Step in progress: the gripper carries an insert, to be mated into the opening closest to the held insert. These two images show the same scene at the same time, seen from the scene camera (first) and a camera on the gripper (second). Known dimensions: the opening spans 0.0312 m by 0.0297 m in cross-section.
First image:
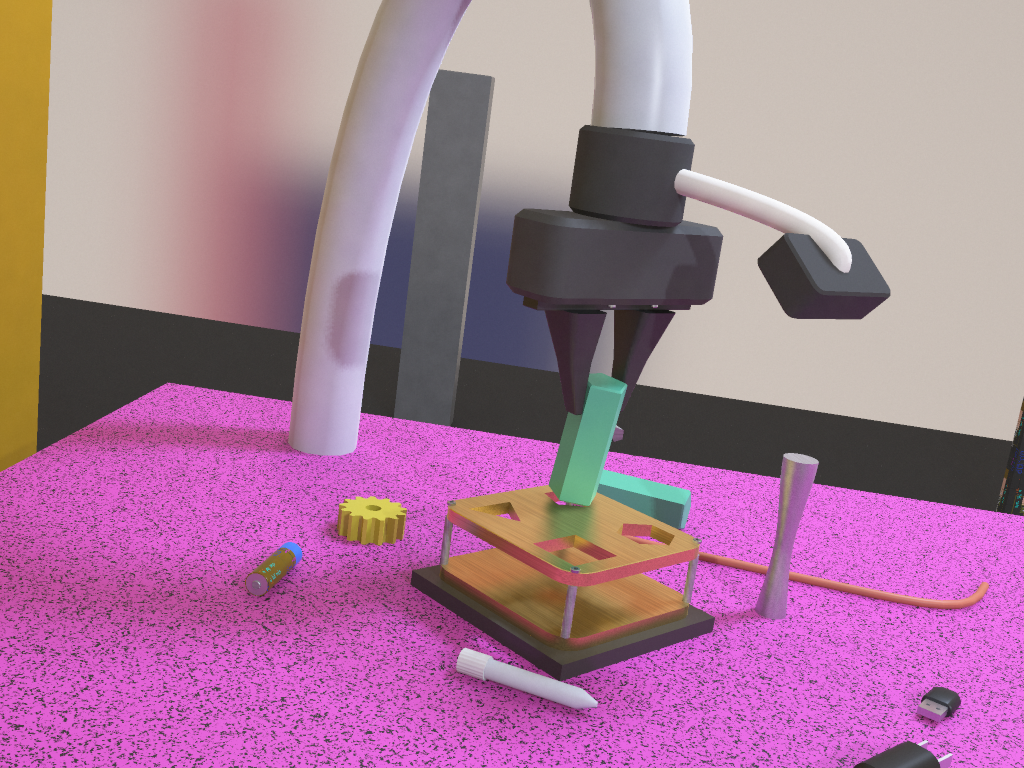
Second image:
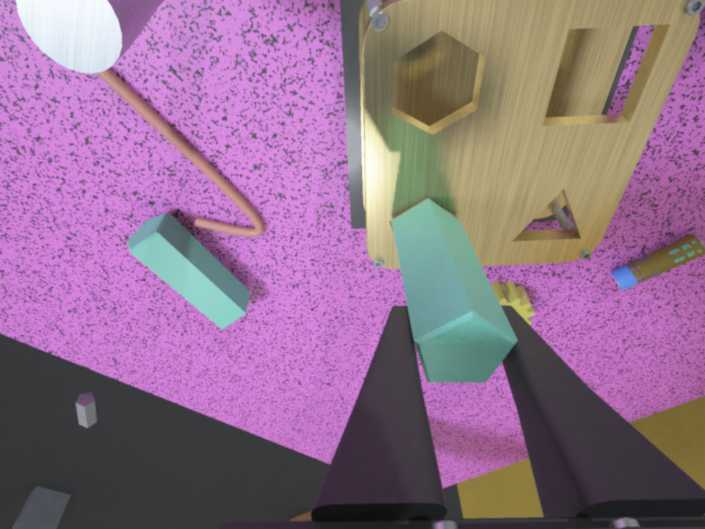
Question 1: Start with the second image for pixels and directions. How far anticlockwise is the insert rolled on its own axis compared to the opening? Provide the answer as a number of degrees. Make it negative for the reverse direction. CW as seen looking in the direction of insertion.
-3

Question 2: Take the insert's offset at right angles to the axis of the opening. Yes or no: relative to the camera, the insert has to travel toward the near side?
No

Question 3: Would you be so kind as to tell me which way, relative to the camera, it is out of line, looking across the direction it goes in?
Toward the camera

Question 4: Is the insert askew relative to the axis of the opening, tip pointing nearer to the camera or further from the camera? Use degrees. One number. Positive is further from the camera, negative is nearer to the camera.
9

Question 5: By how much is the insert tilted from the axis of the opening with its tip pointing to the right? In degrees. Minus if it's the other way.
-2

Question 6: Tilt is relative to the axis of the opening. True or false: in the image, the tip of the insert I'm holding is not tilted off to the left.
False
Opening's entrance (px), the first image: (570, 498)
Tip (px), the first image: (572, 495)
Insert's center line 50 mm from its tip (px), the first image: (592, 421)
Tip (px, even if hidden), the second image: (424, 230)
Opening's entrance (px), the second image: (423, 229)
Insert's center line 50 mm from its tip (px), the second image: (446, 299)
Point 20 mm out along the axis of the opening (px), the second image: (430, 258)
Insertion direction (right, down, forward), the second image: [-0.02, -0.67, 0.74]
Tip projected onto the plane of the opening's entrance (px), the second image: (423, 227)
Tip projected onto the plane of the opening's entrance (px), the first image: (571, 498)

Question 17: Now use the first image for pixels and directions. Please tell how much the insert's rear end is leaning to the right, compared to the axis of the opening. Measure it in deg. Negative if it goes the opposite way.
6

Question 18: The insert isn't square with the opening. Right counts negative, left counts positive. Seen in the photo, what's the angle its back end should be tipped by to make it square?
6°
